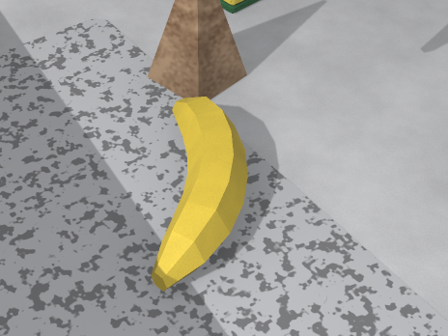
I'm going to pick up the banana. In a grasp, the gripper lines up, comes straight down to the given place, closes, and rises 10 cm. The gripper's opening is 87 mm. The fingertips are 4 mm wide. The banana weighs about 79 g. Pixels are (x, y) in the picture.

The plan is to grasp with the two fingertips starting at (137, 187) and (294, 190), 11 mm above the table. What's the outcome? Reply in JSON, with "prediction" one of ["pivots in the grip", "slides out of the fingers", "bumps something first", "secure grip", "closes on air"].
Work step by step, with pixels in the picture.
Way in: clear.
The fingers overlap it by 18 mm from their tips.
Width at the pads: 33 mm
Once gripped, the pads press on it about 5° from head-on.
Weight: about 79 g
Center of mass: (206, 175), 10 mm horizontally from the middle of where it's gripped
The pads can hold that.
Answer: {"prediction": "secure grip"}
